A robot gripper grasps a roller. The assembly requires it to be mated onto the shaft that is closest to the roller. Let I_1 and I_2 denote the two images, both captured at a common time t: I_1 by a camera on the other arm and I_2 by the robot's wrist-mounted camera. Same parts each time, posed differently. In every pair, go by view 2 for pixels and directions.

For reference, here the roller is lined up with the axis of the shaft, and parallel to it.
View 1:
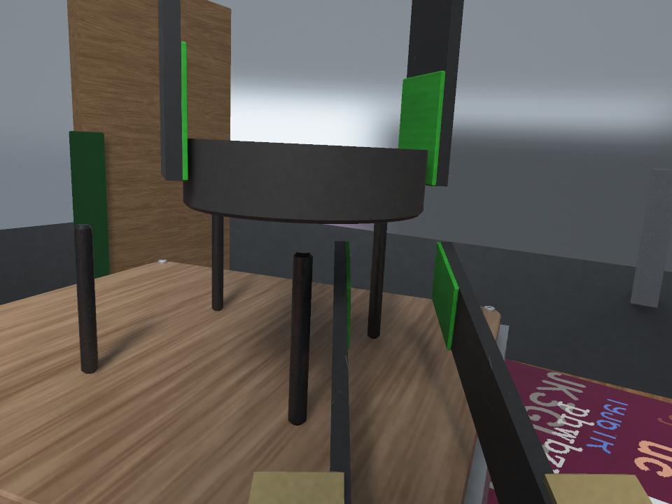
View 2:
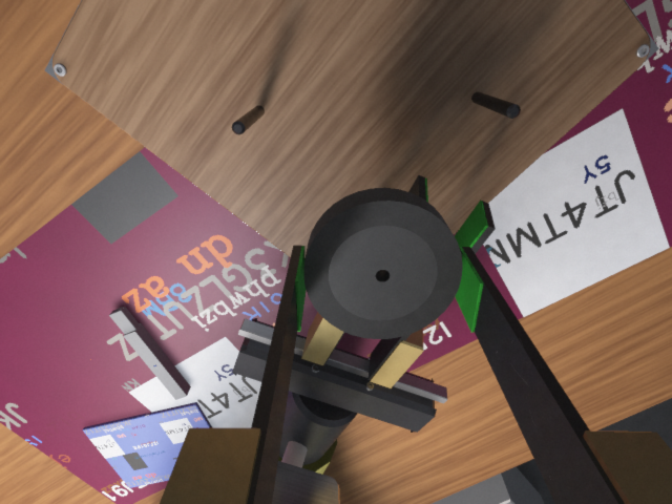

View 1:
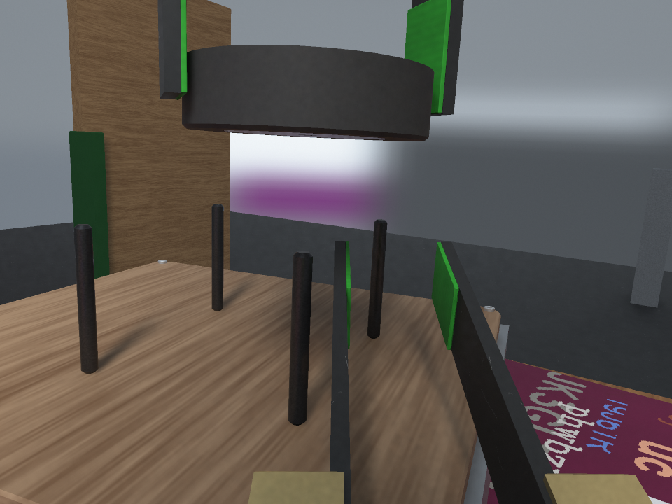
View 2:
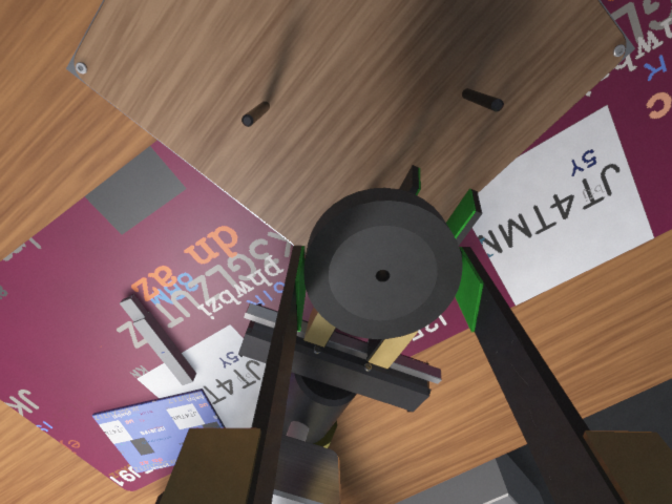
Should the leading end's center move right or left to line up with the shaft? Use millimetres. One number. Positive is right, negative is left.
0.0
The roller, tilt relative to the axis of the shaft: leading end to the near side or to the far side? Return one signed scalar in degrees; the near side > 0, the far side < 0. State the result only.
-0.1
